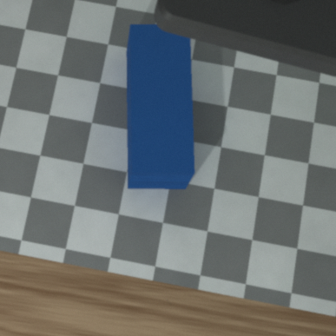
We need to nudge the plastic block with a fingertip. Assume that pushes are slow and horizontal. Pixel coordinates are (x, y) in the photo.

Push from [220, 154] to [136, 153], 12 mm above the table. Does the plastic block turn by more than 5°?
Yes
